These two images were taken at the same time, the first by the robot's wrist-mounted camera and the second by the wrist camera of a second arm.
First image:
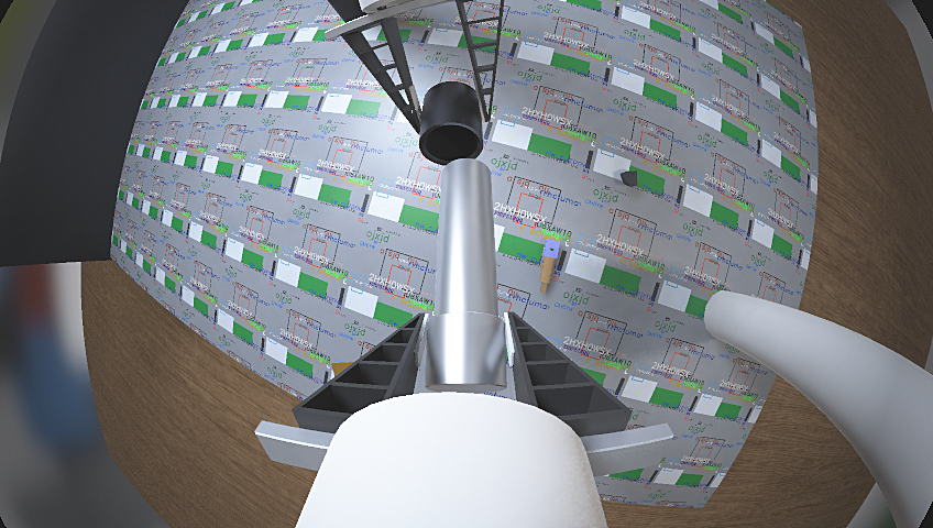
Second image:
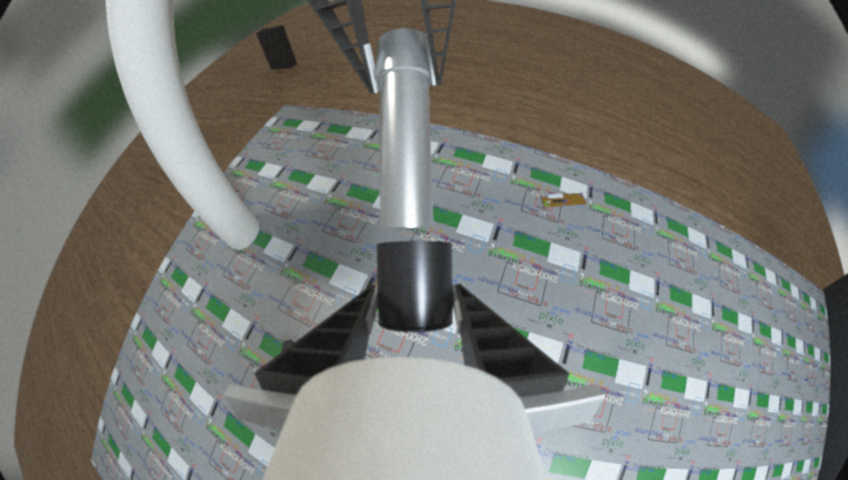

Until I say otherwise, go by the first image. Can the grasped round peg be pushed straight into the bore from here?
Not yet. Tilt the grasped round peg's rear end 6 degrees farther from the camera, pivoting on its leading end. Move the grasped round peg 9 mm left and 16 mm closer to the camera. Then guide it straight in.
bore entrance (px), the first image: [451, 145]
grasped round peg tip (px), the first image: [466, 176]
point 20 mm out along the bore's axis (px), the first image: [450, 172]
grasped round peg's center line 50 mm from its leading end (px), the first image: [466, 246]
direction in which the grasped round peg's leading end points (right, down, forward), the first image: [0.01, -0.89, 0.46]
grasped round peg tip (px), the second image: [406, 227]
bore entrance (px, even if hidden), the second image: [414, 244]
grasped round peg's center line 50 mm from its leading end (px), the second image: [405, 142]
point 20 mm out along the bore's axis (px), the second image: [413, 204]
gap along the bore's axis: 11 mm
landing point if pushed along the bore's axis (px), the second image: [407, 246]
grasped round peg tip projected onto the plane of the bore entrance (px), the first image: [465, 162]
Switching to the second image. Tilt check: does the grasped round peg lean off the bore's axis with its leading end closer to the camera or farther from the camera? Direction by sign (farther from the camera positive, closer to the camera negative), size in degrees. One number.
6
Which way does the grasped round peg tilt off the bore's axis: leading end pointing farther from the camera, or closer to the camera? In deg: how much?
farther, 6 degrees
